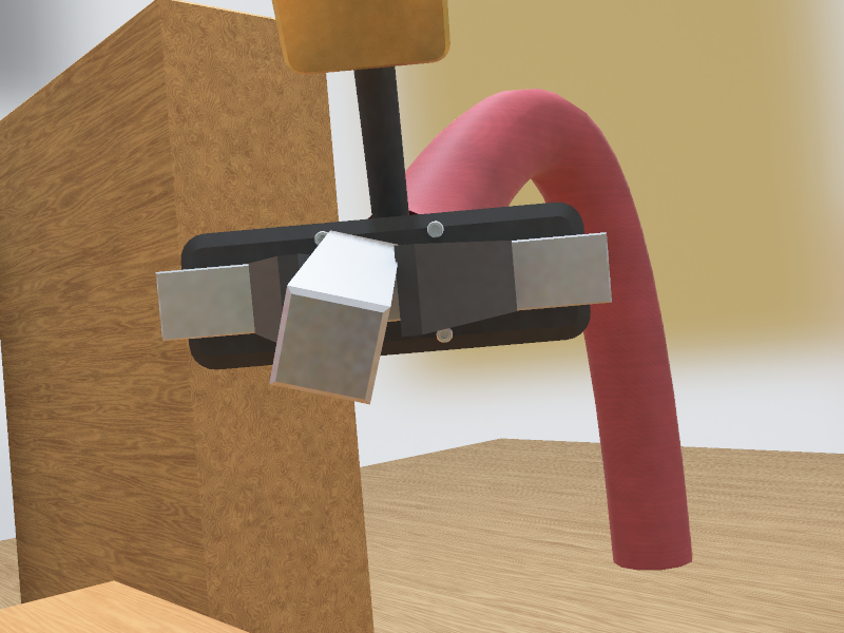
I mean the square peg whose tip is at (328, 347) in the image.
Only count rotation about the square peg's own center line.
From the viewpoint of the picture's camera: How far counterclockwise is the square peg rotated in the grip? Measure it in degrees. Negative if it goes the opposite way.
-17
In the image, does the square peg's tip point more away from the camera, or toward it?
Toward
